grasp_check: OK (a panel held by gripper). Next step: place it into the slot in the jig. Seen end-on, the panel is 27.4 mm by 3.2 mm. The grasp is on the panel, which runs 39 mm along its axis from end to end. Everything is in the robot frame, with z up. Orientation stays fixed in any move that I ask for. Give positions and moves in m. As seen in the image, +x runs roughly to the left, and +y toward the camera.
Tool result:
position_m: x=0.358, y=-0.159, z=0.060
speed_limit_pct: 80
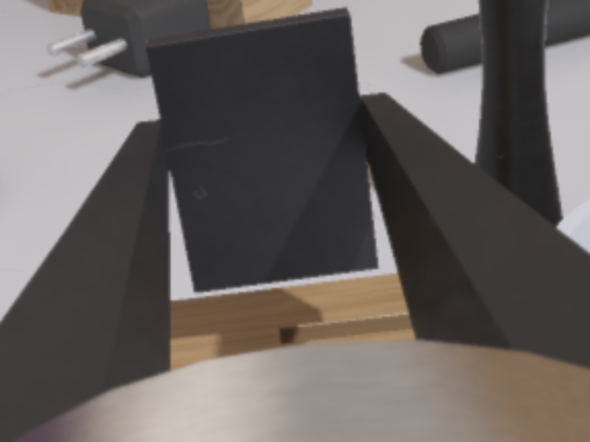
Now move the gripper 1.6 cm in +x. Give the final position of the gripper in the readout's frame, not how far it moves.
x=0.374, y=-0.159, z=0.060
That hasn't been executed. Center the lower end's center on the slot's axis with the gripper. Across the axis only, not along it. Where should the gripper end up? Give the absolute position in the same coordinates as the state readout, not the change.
x=0.346, y=-0.167, z=0.060
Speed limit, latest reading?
80%
